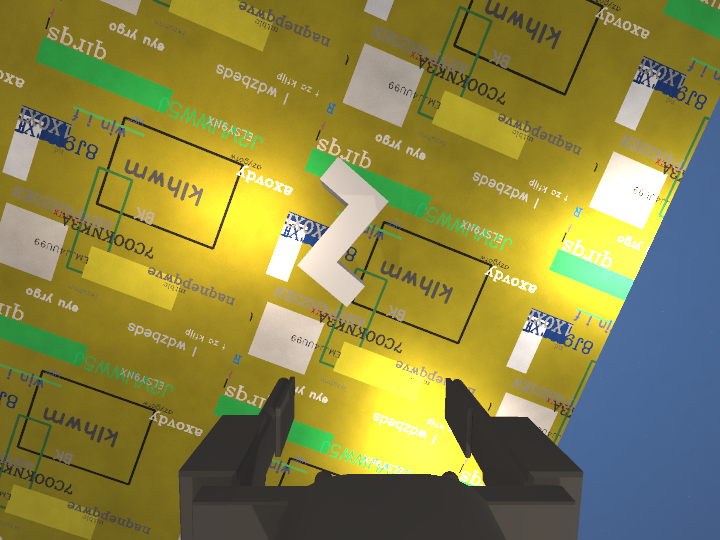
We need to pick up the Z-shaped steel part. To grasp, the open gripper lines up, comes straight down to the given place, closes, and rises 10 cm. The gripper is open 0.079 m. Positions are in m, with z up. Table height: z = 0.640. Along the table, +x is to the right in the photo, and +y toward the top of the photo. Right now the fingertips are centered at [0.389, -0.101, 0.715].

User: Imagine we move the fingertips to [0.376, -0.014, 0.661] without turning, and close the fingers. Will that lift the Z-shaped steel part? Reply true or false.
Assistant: true
